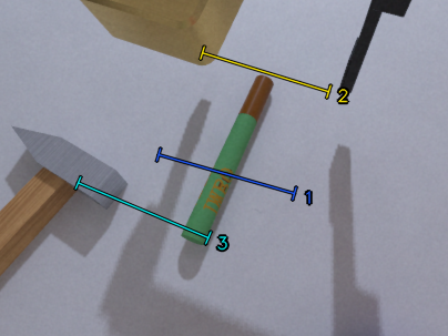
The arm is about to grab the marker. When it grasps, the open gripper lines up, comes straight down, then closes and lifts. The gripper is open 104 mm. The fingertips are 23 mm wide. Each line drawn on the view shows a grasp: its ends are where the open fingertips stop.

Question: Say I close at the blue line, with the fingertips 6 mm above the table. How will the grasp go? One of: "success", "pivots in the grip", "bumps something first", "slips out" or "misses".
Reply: success
